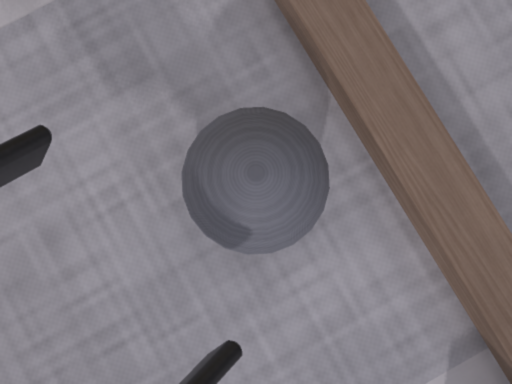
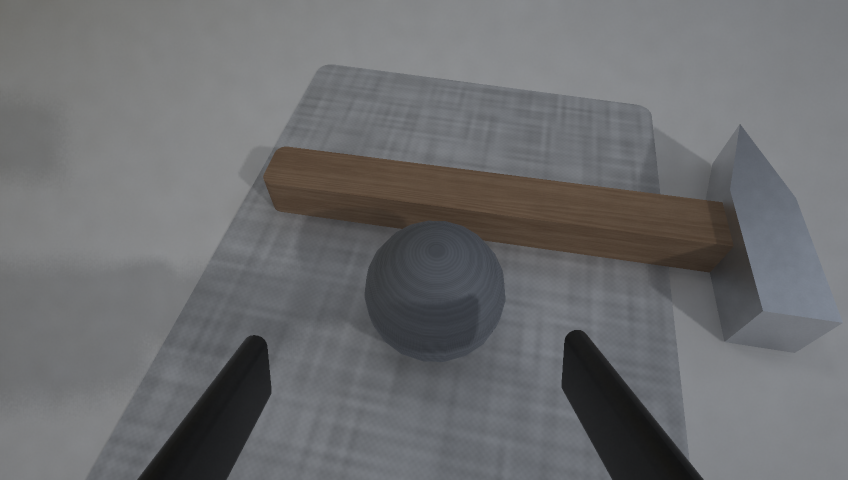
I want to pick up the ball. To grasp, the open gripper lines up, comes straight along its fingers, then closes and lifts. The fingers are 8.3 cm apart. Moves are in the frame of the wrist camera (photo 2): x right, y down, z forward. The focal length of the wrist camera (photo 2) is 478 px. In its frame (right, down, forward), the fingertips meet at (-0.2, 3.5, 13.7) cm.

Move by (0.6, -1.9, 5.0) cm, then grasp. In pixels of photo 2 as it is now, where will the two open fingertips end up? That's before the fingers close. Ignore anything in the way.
(327, 282) and (540, 279)

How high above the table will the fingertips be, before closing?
3.8 cm

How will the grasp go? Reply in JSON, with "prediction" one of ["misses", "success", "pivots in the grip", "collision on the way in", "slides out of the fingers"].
{"prediction": "success"}

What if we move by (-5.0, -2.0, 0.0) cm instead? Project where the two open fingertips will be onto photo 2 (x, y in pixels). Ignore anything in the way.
(93, 296) and (386, 291)

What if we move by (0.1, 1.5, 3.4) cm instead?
(305, 382) and (537, 377)

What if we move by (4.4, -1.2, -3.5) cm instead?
(427, 351) and (816, 344)

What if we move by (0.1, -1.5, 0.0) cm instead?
(275, 312) and (566, 308)
